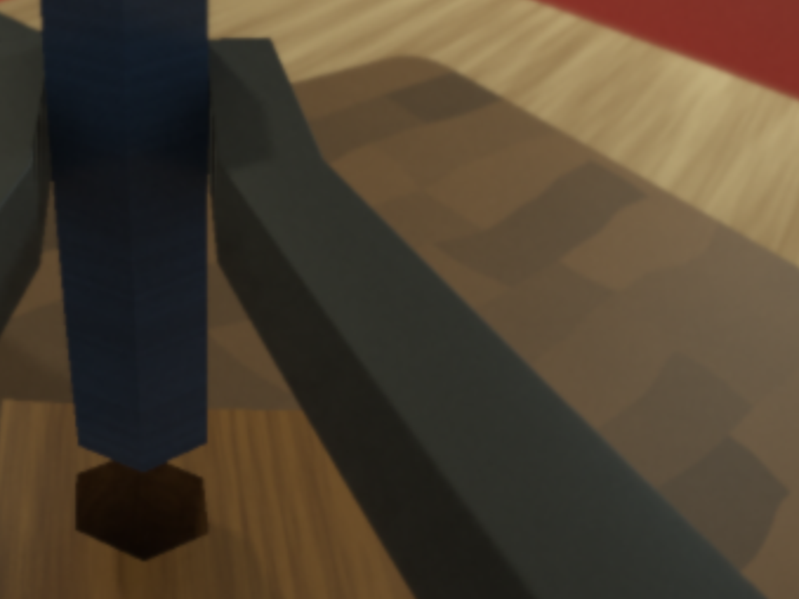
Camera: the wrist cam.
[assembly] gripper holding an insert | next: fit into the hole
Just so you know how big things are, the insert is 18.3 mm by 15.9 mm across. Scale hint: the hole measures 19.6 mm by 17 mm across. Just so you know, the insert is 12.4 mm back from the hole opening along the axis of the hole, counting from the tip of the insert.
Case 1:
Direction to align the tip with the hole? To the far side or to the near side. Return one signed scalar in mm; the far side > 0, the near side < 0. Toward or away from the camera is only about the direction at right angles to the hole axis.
-3.6
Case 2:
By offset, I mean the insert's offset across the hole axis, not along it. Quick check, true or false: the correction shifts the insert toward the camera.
True
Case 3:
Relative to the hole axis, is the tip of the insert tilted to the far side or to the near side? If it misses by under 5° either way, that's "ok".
ok
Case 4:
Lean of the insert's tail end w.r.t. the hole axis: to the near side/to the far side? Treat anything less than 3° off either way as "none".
none
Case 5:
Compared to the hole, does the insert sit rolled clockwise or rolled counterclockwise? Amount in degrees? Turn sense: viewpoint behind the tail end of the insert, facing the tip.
clockwise, 1°
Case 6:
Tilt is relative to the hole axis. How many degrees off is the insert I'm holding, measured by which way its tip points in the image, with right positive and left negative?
6°
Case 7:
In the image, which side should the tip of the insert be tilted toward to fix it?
Left
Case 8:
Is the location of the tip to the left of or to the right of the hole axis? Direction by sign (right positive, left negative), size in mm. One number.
-0.9
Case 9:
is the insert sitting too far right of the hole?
no
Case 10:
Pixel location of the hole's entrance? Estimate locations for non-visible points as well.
[141, 503]
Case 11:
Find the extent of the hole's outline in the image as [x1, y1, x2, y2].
[75, 453, 208, 558]
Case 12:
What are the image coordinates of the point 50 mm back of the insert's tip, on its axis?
[127, 63]
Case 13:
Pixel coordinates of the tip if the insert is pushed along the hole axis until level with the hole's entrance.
[136, 483]
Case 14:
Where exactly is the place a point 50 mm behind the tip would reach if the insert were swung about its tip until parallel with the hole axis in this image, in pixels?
[179, 64]
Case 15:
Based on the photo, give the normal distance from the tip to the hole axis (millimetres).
3.7 mm
